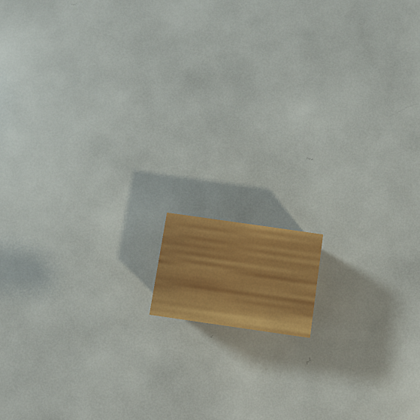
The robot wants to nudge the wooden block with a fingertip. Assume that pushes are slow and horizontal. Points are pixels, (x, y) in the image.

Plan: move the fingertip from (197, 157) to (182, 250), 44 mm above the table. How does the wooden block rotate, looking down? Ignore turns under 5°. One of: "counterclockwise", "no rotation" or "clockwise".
counterclockwise

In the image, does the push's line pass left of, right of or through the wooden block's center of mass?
Left of it

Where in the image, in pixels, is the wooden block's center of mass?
(240, 275)

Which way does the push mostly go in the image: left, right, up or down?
down
